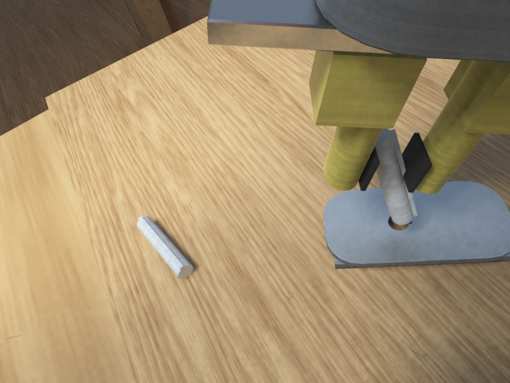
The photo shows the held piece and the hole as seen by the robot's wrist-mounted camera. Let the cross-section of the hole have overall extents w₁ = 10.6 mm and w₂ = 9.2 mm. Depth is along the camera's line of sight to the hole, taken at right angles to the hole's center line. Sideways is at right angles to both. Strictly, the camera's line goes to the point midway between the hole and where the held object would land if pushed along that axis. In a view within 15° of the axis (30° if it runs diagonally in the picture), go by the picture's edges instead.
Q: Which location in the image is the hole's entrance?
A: (398, 222)

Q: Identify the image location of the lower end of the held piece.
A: (402, 217)

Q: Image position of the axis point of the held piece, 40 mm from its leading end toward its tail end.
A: (381, 145)

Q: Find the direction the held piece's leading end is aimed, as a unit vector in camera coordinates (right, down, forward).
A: [0.44, 0.71, 0.55]

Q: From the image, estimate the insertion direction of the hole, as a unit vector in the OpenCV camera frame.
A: [0.20, 0.57, 0.80]

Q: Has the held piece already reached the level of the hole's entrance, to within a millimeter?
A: No

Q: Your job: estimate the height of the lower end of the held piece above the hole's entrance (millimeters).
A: 13.2 mm

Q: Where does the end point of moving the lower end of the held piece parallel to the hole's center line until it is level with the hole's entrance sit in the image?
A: (398, 231)

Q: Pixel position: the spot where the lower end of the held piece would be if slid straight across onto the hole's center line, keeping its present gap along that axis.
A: (402, 207)

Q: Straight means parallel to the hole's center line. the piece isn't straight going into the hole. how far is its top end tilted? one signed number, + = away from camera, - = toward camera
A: +7°

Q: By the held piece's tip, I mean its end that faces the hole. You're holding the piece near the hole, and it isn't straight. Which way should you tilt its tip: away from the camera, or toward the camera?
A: away

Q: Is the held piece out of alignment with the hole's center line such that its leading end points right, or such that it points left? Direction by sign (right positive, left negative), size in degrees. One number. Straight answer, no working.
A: 20

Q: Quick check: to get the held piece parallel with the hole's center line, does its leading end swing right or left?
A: Left

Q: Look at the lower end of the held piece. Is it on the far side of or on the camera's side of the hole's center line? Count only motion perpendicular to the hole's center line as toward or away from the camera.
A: Camera's side
